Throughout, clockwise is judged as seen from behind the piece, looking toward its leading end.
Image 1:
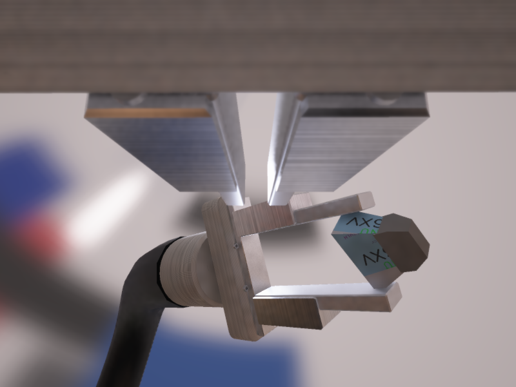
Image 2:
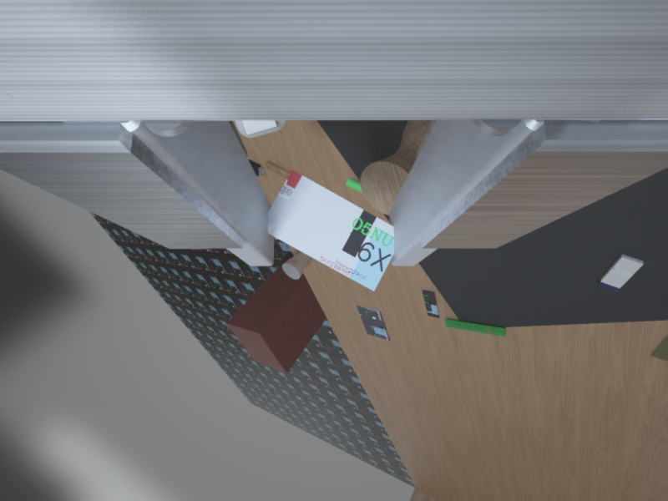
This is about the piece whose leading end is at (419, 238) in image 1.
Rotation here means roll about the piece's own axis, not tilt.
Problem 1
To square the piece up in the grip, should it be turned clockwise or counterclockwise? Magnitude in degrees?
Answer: counterclockwise, 29 deg
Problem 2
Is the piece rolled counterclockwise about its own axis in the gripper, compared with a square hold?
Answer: no
